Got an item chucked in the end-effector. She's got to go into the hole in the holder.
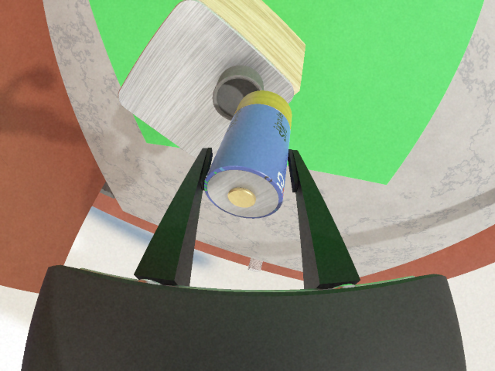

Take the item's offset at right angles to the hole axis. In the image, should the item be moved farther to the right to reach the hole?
No
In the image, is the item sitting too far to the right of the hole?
Yes
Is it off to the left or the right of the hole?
right
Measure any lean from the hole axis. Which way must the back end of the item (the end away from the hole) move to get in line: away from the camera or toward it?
Toward it
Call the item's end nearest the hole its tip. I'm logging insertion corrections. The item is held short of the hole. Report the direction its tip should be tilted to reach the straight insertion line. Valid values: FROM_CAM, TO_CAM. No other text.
FROM_CAM
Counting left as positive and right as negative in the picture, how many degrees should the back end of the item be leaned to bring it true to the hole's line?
-9.0°
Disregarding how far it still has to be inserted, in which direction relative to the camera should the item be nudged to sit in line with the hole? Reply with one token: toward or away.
away
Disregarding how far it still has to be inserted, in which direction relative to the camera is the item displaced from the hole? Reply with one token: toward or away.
toward
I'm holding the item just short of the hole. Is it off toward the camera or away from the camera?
It's off toward the camera.
